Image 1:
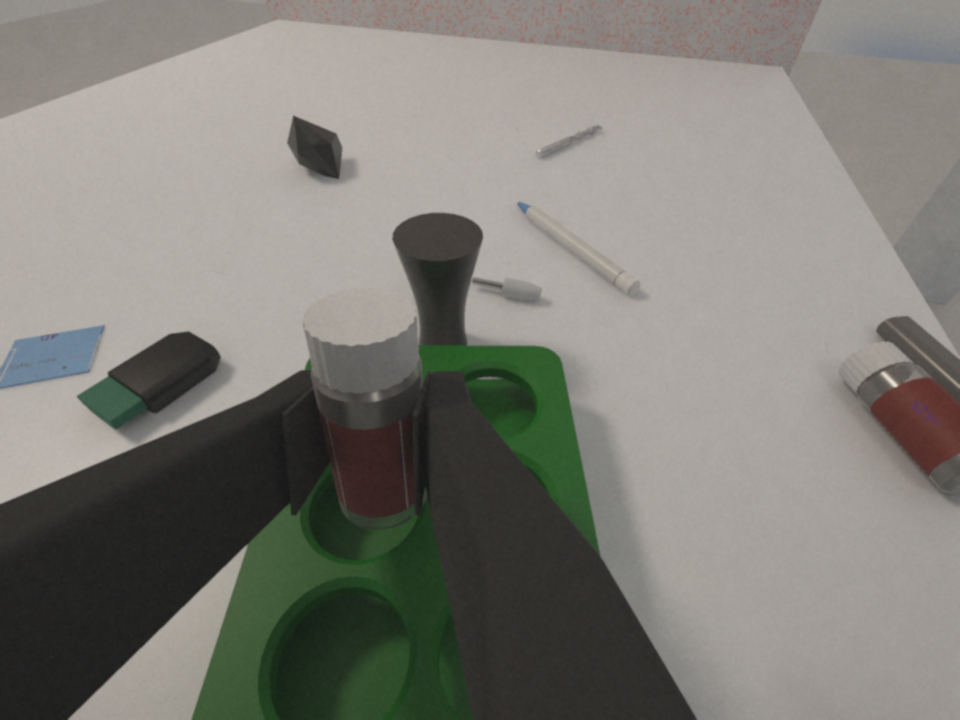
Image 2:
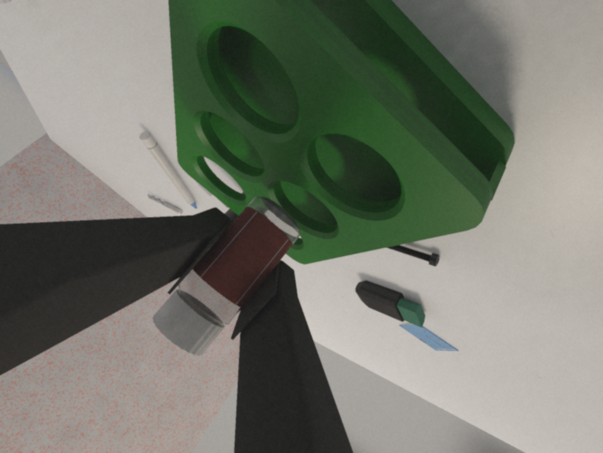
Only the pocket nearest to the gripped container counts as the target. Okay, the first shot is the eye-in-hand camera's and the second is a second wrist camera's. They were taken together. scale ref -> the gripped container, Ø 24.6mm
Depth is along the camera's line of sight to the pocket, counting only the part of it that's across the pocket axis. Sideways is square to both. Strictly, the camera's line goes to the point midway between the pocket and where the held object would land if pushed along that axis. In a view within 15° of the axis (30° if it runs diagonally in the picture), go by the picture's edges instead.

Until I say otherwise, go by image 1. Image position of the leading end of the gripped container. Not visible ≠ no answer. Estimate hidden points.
(384, 495)
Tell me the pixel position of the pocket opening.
(364, 501)
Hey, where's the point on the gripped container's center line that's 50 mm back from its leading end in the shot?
(365, 354)
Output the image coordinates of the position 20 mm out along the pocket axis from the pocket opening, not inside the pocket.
(352, 466)
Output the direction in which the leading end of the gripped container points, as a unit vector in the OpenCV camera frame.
[-0.04, 0.80, 0.60]
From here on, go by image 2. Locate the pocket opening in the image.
(302, 211)
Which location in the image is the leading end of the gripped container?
(280, 213)
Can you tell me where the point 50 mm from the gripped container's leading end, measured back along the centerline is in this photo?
(198, 311)
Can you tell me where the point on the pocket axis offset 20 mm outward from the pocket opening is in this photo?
(276, 246)
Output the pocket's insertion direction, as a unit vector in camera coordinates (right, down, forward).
[0.55, -0.75, 0.37]
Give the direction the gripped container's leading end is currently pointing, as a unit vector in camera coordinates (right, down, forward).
[0.61, -0.76, 0.23]
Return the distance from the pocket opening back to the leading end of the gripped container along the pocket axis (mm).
8 mm
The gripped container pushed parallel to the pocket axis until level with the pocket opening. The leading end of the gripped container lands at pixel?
(291, 199)
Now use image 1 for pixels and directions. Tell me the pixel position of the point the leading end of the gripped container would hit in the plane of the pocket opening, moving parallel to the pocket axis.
(387, 509)
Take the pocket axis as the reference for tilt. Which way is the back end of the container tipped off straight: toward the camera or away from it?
The back end is tipped away from the camera.
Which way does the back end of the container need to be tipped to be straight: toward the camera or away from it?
The back end needs to be tipped toward the camera.
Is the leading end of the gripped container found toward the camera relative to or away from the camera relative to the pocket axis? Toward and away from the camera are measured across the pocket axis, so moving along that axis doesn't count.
toward
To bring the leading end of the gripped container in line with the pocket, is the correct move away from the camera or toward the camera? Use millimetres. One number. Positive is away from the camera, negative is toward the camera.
5
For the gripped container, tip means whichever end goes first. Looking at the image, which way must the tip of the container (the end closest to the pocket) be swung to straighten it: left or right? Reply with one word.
right
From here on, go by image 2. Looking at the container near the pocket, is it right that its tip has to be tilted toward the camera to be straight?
No
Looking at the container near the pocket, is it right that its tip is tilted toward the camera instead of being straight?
Yes
